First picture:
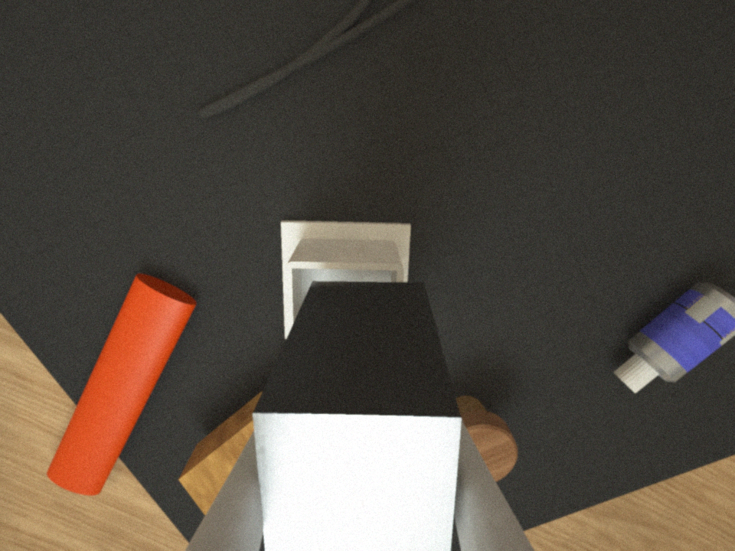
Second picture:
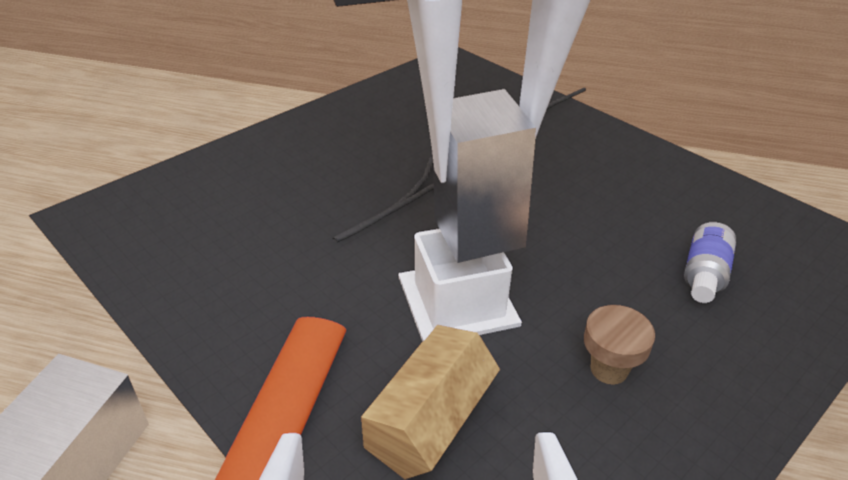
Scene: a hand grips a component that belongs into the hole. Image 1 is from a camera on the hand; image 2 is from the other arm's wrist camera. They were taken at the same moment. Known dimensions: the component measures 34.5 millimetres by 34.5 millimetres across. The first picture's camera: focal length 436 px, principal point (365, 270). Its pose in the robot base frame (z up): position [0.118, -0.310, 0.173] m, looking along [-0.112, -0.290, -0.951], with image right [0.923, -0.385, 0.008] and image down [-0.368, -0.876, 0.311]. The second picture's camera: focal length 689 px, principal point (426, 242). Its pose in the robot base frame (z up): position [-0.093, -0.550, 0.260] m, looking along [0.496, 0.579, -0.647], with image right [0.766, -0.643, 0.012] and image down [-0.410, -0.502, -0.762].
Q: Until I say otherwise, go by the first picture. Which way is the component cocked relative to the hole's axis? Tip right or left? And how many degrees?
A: 2° right
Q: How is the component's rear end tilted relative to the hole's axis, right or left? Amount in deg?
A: 2° left
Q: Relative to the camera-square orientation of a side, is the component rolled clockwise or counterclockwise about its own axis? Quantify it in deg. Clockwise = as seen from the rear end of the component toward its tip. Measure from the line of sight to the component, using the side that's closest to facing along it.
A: 3° counterclockwise
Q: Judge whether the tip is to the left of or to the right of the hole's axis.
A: Right
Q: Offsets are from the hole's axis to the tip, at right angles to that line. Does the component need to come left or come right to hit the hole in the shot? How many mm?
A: Left, 8 mm
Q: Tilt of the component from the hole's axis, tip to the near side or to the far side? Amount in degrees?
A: 0°
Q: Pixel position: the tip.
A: (367, 332)
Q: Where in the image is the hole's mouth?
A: (343, 317)
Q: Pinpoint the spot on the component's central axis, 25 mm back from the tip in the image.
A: (365, 374)
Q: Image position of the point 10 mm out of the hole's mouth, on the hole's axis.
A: (342, 330)
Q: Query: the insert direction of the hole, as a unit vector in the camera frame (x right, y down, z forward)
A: [-0.01, -0.31, 0.95]
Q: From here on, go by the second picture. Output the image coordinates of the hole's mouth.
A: (462, 251)
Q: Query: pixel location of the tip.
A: (479, 232)
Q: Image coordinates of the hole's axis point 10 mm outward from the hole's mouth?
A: (463, 236)
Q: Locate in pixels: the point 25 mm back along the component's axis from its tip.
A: (480, 191)
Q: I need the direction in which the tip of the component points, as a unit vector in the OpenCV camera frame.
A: [0.03, 0.75, 0.66]
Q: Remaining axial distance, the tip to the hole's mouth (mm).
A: 10 mm
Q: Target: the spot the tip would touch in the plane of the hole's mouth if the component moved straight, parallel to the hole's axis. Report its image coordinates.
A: (477, 249)
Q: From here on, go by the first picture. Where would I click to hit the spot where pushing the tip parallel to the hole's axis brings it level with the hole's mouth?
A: (367, 318)
